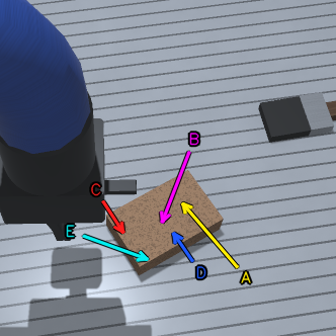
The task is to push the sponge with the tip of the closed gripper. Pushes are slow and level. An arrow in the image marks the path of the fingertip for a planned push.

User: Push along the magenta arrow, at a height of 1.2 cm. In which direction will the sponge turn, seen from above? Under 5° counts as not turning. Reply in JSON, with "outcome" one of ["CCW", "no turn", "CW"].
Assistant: {"outcome": "CW"}
